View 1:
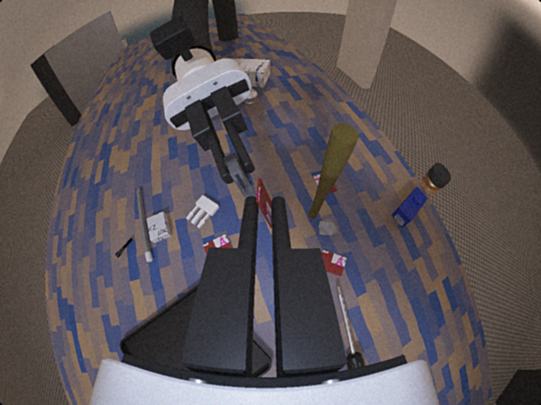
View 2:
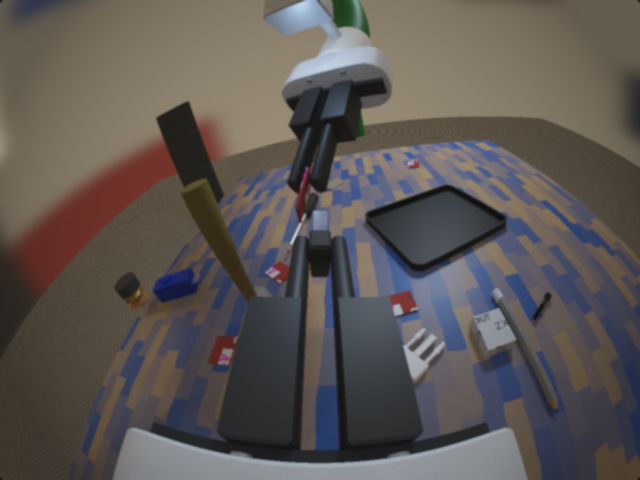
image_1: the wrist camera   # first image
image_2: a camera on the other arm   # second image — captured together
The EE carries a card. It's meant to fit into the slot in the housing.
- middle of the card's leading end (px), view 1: [265, 190]
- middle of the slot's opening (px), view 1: [242, 184]
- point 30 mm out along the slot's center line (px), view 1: [252, 210]
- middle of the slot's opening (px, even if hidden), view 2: [319, 228]
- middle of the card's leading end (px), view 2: [298, 215]
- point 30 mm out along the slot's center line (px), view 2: [319, 195]
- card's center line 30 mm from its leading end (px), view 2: [308, 179]
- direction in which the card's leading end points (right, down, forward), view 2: [-0.21, 0.92, -0.33]
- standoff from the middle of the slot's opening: 14 mm
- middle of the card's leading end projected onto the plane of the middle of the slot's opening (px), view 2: [297, 232]
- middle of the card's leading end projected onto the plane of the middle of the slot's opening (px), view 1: [260, 180]
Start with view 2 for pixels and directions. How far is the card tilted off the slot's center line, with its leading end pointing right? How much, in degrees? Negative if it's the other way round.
-11
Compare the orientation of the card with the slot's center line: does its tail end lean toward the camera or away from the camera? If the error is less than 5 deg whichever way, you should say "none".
toward
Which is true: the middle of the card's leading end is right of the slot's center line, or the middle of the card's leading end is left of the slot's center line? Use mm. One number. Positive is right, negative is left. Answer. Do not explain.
-14
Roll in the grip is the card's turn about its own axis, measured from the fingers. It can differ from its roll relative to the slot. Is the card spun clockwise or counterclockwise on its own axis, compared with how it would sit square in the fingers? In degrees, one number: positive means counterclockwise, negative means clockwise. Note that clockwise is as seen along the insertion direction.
23
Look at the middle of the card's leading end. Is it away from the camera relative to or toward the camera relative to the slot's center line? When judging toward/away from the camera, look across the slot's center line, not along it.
away
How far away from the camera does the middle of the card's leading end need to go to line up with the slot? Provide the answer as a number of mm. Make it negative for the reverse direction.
-5
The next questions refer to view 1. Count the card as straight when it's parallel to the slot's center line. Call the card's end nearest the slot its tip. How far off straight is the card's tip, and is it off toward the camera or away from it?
16°, away from the camera
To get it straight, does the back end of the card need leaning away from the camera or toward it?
Away from the camera
